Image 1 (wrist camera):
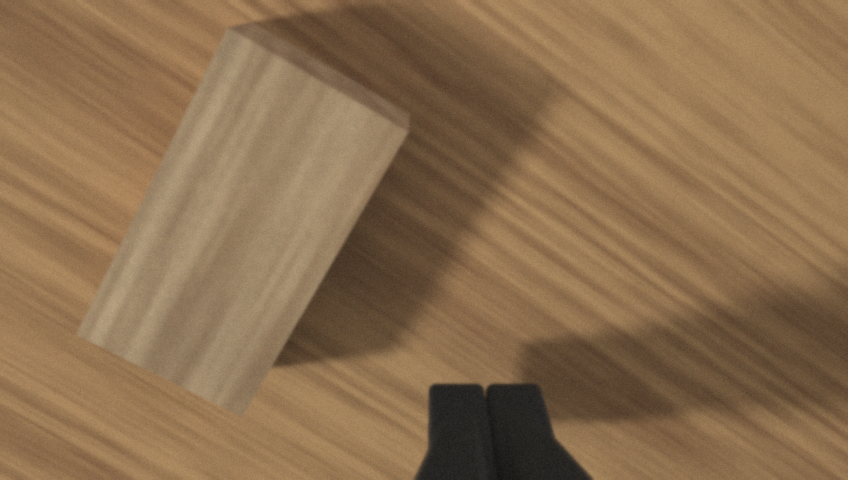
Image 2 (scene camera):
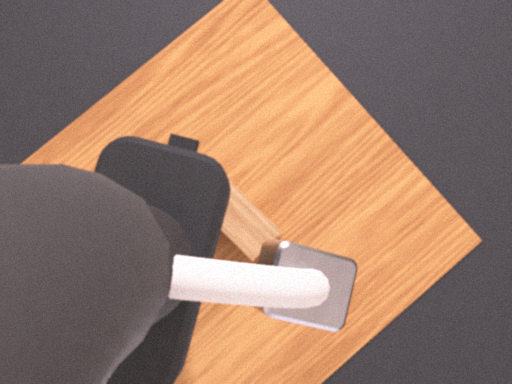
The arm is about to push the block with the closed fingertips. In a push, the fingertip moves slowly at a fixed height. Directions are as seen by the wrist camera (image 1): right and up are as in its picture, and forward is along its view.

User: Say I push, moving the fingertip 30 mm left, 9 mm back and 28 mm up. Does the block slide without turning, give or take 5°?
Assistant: Yes.

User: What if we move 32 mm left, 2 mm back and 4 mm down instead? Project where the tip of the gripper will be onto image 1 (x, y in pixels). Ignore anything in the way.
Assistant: (277, 456)

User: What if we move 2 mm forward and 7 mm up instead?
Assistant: (482, 380)
